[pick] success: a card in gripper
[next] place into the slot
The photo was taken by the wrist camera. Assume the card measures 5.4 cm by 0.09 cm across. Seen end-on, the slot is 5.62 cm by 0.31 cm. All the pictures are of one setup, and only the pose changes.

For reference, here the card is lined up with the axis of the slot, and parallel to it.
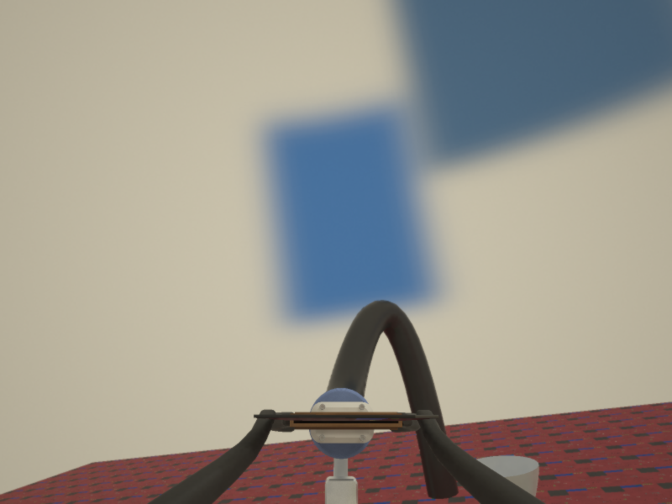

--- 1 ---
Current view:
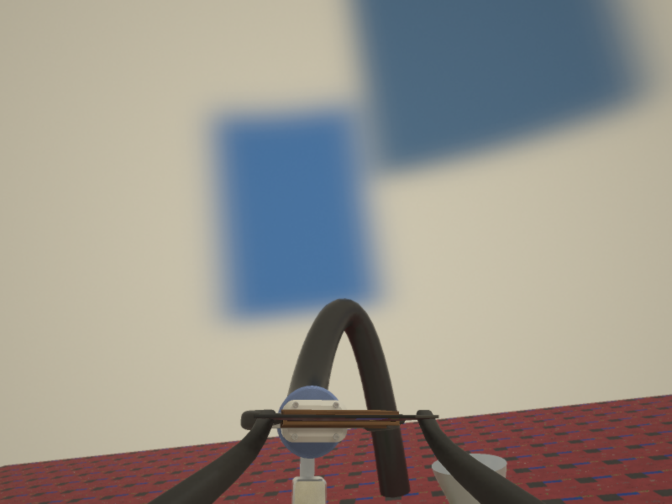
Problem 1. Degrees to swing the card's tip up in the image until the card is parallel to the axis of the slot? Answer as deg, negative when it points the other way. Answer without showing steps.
0.0

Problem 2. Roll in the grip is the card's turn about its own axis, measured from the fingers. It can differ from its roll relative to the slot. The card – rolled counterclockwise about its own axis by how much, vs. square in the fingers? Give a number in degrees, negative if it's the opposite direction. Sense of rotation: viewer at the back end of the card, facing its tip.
0.0
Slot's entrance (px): [342, 418]
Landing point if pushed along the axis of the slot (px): [341, 420]

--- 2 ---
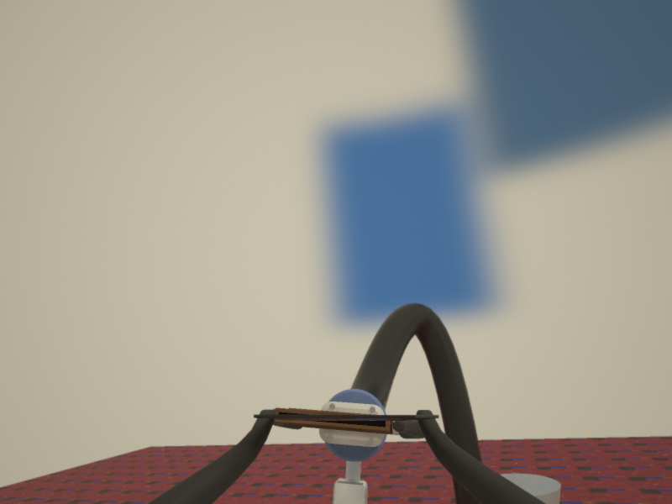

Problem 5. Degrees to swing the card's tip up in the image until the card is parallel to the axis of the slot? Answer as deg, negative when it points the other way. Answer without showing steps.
-0.7

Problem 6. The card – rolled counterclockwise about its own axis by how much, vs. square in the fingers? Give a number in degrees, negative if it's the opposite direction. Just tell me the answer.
0.0
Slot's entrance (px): [330, 419]
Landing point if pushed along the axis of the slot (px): [349, 420]

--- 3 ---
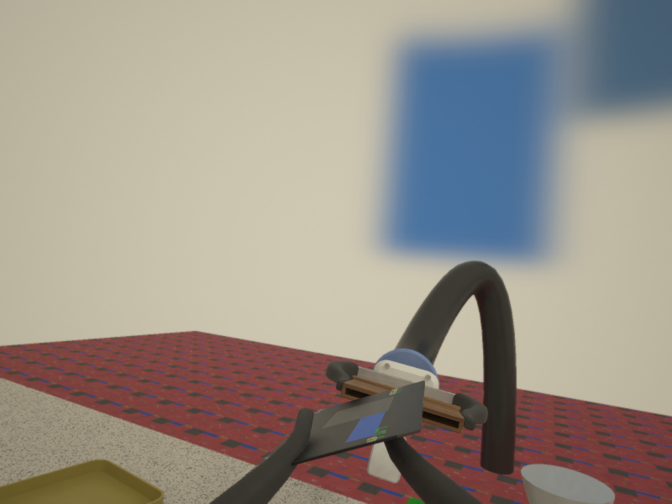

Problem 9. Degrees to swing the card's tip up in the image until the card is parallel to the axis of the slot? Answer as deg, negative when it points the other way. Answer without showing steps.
-6.0

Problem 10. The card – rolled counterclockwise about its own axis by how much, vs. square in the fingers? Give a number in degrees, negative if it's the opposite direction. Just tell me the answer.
17.0
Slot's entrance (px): [400, 407]
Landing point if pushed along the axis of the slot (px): [372, 395]

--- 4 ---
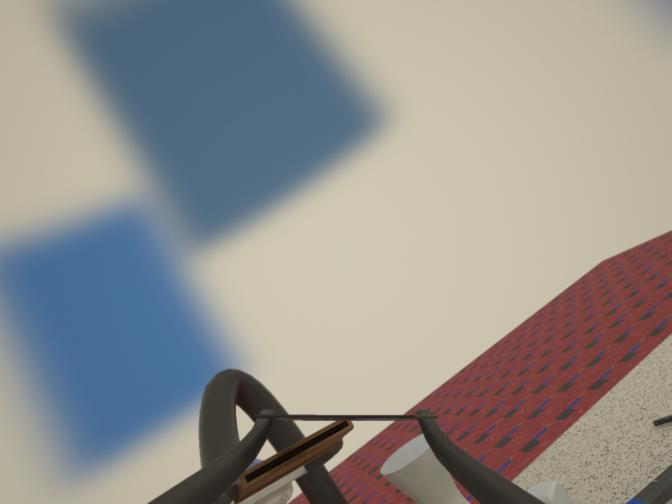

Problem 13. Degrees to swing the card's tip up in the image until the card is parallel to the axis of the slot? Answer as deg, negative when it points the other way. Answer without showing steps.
-14.2

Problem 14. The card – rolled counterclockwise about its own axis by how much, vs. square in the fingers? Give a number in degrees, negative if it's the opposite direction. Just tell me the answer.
0.0
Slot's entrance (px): [300, 449]
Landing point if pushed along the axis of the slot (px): [336, 428]

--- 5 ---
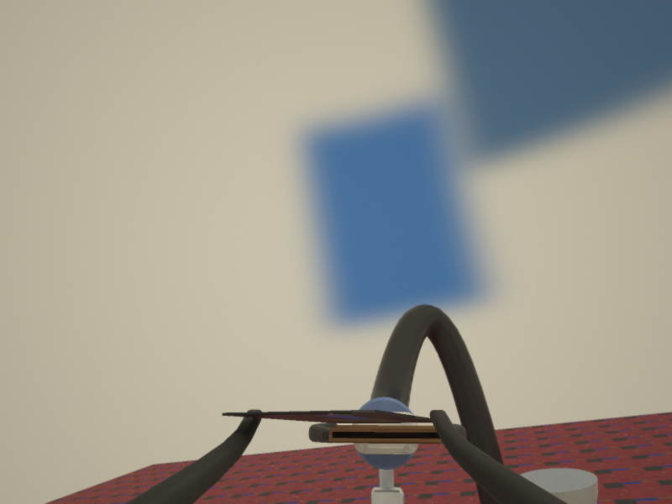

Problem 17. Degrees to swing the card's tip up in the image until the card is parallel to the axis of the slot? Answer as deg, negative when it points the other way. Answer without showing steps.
1.1

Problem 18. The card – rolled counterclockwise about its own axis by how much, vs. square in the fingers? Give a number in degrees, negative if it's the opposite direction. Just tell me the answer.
-0.4
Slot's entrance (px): [385, 435]
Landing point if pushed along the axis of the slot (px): [391, 422]

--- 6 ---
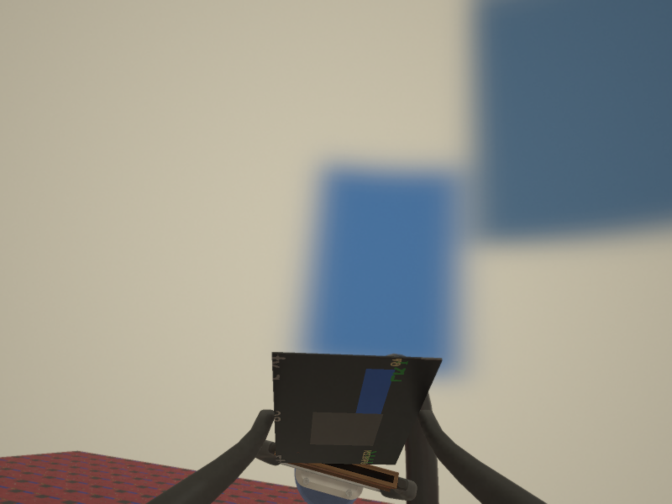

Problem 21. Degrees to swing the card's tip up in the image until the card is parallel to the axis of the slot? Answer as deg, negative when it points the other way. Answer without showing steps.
18.6

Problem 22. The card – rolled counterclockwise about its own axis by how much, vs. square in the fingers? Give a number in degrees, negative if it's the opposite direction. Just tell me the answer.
1.2
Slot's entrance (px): [336, 463]
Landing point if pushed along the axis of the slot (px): [336, 464]

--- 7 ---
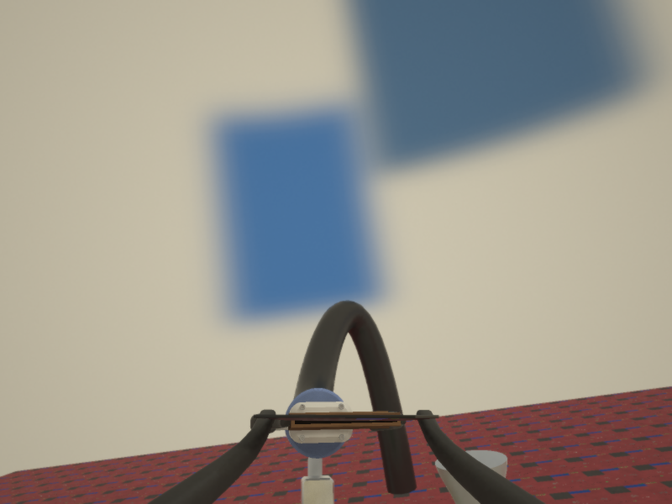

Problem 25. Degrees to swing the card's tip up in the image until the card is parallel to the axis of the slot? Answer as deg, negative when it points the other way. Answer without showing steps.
0.1

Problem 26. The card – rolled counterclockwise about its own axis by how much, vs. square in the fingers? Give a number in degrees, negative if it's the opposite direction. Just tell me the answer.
0.0
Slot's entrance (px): [346, 420]
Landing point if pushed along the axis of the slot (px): [339, 420]
